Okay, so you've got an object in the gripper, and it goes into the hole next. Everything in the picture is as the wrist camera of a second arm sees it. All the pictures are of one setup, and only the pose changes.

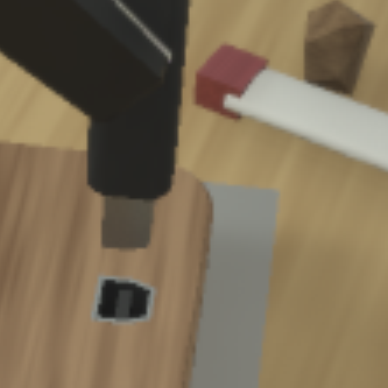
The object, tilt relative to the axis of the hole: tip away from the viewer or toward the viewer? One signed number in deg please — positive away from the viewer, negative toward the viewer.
0
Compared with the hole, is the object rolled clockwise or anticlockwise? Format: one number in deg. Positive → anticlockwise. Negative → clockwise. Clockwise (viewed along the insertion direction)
0
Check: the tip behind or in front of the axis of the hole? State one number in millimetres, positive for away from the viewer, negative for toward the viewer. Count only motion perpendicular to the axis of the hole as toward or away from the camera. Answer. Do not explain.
0
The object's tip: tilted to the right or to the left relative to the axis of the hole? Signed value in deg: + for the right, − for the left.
0
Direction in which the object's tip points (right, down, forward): [-0.01, 0.57, 0.82]

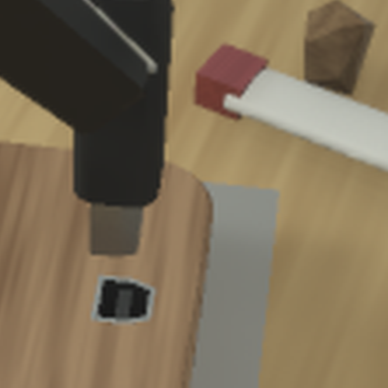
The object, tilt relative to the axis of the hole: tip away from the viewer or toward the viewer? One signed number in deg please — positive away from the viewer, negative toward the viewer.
+1
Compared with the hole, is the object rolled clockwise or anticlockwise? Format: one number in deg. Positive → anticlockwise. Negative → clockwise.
0
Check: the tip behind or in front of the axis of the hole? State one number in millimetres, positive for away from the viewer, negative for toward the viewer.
-2
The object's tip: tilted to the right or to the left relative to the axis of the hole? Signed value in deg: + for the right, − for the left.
+1
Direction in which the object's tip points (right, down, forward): [0.00, 0.56, 0.83]

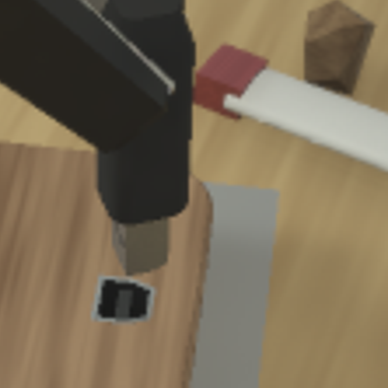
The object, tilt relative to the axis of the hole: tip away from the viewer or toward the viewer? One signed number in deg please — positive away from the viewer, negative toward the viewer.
-1
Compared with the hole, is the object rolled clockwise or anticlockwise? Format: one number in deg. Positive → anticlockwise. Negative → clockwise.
+24
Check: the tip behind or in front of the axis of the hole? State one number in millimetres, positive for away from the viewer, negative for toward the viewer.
+1
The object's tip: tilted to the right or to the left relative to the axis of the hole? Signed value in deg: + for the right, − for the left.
+2
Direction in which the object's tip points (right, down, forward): [0.03, 0.59, 0.80]

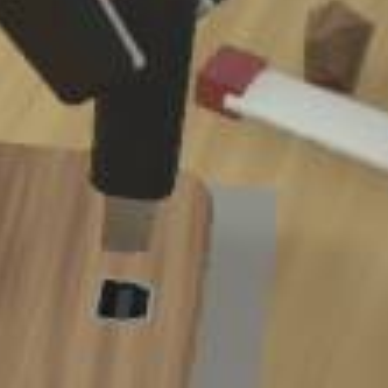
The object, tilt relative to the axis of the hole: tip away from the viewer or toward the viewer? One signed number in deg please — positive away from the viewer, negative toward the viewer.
-3
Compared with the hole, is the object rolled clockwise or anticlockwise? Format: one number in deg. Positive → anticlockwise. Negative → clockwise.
-1
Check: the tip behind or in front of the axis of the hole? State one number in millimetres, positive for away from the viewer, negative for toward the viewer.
0
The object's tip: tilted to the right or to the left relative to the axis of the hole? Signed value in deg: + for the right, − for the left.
-2
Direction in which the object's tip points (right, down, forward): [-0.04, 0.61, 0.79]

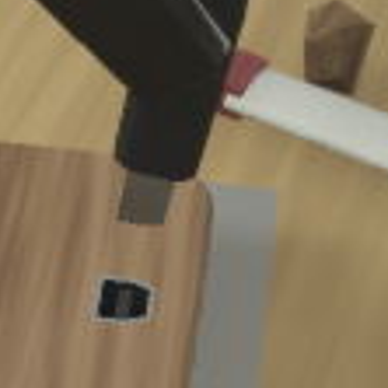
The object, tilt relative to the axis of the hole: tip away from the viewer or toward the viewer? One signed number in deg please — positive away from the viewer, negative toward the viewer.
+4
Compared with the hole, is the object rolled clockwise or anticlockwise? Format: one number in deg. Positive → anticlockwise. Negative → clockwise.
-1
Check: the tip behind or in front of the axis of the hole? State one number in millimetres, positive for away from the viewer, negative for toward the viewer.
0
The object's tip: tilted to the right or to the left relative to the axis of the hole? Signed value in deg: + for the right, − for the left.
-8
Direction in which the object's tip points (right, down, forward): [-0.15, 0.50, 0.85]

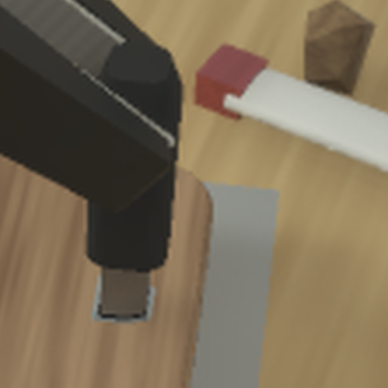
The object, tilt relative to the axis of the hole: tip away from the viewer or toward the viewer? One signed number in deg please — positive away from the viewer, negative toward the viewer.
0
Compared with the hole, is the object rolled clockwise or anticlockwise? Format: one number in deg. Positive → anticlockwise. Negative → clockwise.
0
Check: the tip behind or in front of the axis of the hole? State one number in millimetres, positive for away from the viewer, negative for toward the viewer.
0
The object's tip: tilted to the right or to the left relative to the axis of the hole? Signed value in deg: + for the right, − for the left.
0
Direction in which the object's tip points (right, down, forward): [-0.01, 0.57, 0.82]

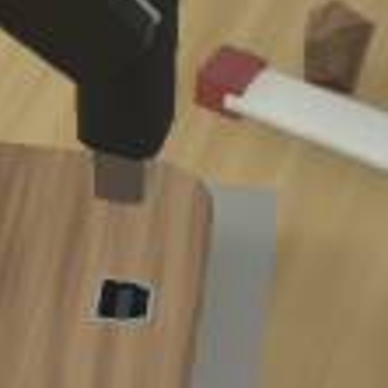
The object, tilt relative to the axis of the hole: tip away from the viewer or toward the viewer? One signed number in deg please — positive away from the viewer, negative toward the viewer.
+6
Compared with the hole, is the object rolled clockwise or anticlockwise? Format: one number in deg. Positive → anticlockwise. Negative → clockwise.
-11
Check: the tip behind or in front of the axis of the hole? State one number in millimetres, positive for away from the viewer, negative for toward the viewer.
+1
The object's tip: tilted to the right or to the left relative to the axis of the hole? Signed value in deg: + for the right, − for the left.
+2
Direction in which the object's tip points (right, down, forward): [0.04, 0.48, 0.88]

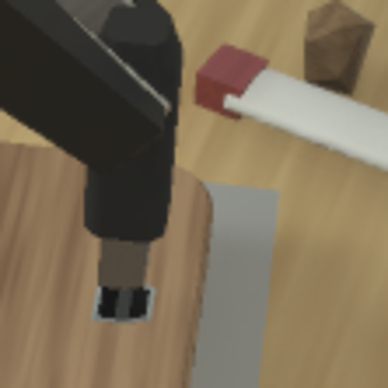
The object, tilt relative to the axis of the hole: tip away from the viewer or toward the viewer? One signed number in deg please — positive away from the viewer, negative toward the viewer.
0
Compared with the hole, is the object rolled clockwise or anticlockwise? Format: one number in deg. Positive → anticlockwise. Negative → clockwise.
0
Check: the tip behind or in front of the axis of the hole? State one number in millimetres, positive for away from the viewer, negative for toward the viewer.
0
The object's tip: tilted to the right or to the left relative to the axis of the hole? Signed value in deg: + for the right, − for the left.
0
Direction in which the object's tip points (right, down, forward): [-0.01, 0.57, 0.82]
